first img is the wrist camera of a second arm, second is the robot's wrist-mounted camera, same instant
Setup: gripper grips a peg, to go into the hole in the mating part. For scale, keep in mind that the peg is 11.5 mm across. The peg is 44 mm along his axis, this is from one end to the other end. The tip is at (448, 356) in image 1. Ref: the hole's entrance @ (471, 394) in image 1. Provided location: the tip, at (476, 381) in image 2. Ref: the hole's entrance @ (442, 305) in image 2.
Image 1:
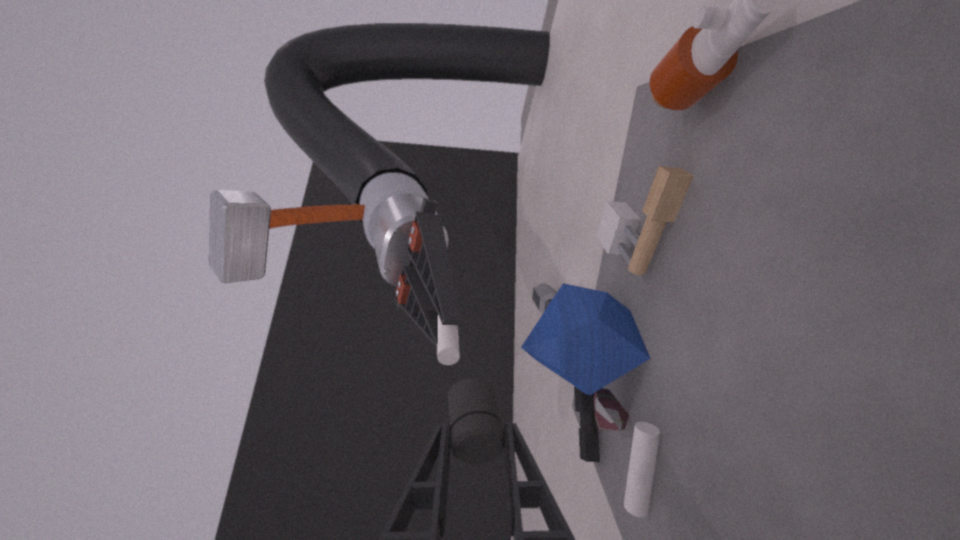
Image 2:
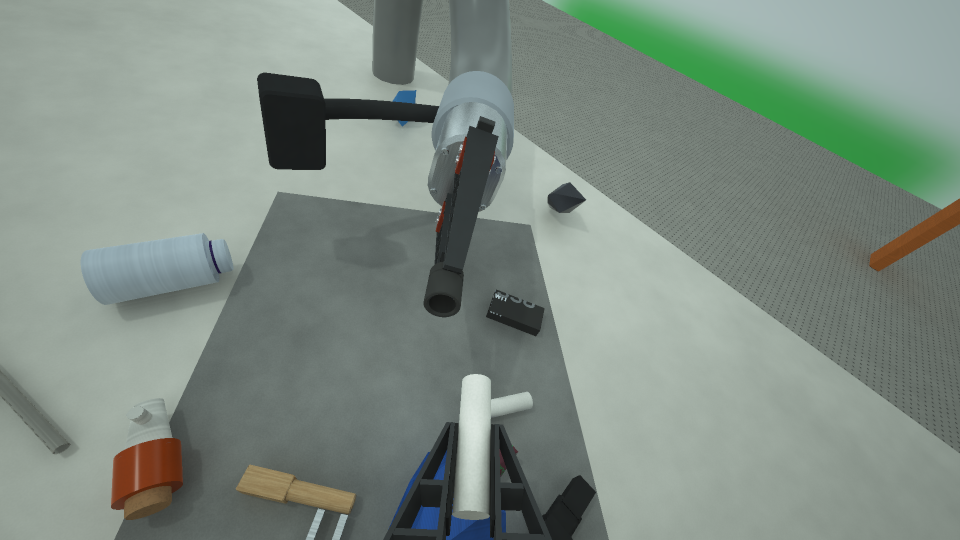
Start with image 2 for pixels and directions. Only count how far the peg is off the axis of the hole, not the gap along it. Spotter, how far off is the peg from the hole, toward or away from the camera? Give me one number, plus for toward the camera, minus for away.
+4 mm

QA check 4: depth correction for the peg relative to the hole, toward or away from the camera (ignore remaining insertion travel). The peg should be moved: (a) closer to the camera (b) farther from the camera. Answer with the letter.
b

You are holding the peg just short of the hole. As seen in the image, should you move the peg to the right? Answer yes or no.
No

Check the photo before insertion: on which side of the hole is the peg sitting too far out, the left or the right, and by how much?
The right, 18 mm

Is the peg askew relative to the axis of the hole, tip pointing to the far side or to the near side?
Near side

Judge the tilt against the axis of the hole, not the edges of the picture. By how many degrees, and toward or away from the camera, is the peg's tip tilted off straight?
2 degrees, toward the camera.
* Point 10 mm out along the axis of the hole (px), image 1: (468, 375)
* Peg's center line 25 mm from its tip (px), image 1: (447, 327)
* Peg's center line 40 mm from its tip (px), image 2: (471, 498)
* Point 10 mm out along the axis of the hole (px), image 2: (439, 321)
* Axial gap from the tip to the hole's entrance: 42 mm
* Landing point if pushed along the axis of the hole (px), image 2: (480, 304)
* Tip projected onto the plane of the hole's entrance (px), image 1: (453, 425)
